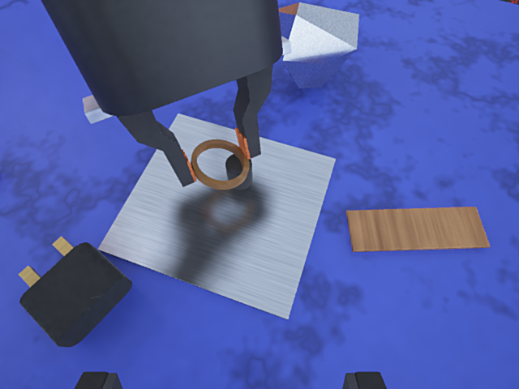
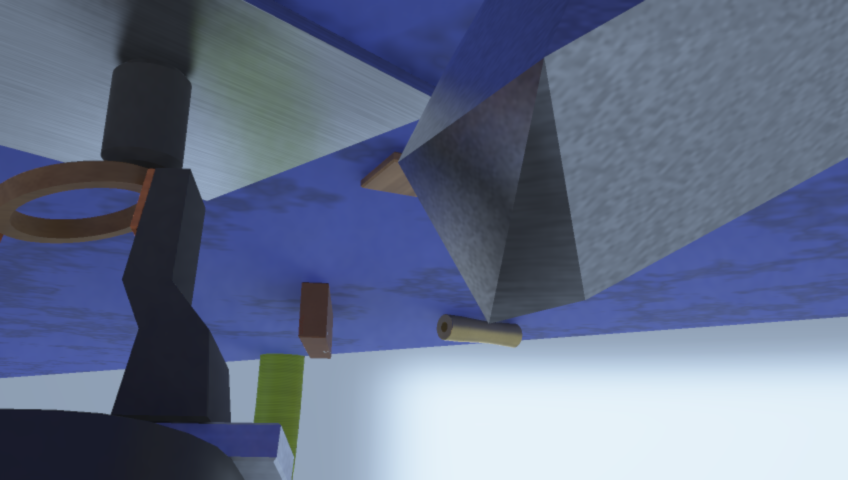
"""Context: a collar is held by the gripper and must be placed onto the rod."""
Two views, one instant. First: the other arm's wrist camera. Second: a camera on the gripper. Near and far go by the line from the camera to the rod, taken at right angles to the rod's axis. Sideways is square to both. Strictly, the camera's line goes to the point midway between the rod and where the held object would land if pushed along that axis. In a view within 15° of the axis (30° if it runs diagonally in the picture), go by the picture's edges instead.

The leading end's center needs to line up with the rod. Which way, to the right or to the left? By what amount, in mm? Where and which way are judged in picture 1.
Right, 11.3 mm

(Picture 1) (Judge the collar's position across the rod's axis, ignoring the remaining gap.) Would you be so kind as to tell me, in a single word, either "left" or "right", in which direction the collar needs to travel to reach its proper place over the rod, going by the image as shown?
right

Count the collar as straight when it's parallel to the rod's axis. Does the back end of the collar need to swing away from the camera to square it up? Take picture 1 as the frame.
No

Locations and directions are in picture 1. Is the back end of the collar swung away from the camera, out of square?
Yes

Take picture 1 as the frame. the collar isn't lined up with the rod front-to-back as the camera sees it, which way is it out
forward, toward the camera

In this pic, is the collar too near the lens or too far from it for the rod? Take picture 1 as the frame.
Too near

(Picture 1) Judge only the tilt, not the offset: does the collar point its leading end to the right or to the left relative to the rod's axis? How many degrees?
Left, 16°

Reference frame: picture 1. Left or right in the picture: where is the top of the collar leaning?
Right
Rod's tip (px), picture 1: (238, 162)
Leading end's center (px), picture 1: (219, 166)
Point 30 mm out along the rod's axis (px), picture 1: (235, 131)
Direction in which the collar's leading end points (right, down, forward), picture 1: [-0.25, 0.55, 0.80]
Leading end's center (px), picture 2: (81, 194)
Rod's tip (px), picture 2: (141, 170)
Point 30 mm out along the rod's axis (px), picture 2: (122, 311)
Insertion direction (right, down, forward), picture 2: [0.02, -0.97, 0.26]
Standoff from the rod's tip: 5.4 mm
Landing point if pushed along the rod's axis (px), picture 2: (85, 170)
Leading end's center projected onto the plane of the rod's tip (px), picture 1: (220, 170)
